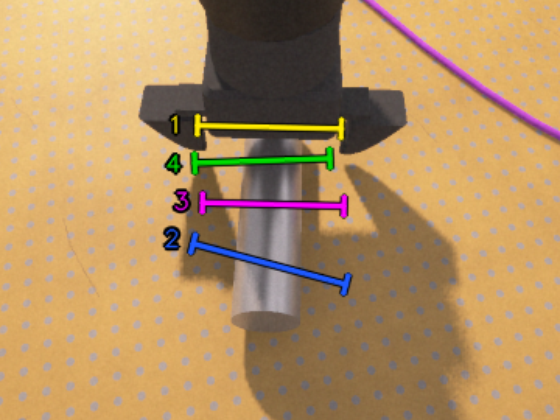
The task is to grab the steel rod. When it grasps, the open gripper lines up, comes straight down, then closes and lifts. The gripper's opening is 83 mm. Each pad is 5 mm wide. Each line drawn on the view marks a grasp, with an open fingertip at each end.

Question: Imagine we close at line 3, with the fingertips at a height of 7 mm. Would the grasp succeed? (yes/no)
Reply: yes
